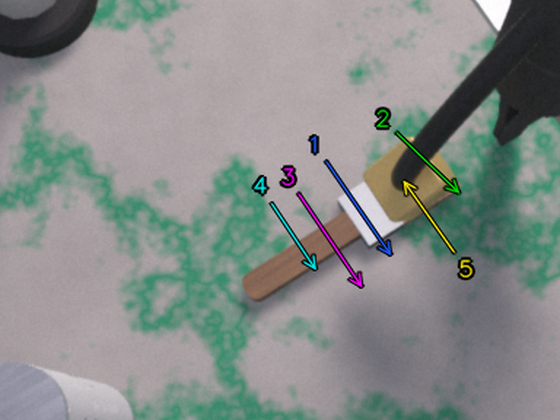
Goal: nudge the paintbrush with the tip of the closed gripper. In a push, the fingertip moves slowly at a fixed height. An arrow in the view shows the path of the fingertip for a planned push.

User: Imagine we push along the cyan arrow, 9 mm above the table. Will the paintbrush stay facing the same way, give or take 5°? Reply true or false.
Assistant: false
